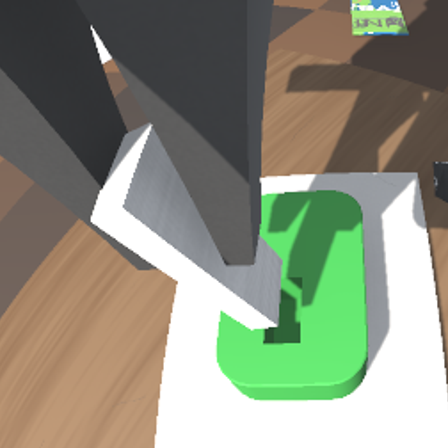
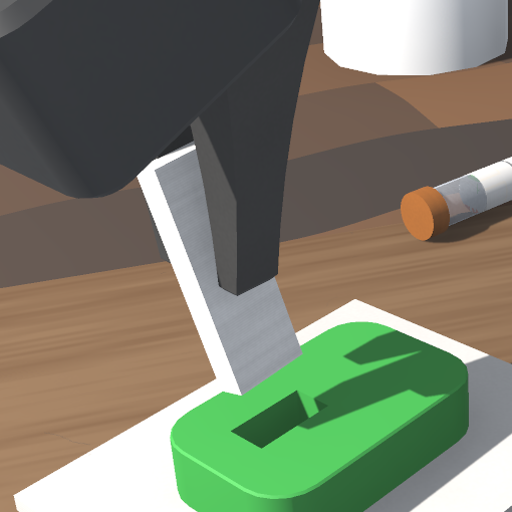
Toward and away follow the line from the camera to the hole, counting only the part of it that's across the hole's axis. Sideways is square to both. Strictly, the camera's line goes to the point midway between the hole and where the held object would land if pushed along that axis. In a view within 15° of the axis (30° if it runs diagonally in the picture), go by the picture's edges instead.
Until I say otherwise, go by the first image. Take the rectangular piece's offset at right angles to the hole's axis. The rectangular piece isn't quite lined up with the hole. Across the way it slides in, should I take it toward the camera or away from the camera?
away
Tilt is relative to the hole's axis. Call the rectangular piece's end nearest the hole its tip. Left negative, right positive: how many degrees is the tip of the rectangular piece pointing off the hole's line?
16°
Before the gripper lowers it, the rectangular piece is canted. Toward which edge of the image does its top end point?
Left
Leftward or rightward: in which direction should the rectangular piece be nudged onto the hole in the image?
Rightward
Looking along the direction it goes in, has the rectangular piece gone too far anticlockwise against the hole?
No
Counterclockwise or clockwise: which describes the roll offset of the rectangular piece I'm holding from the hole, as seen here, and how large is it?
Clockwise, 2°.
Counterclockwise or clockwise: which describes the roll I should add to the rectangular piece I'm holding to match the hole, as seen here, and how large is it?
Counterclockwise, 2°.
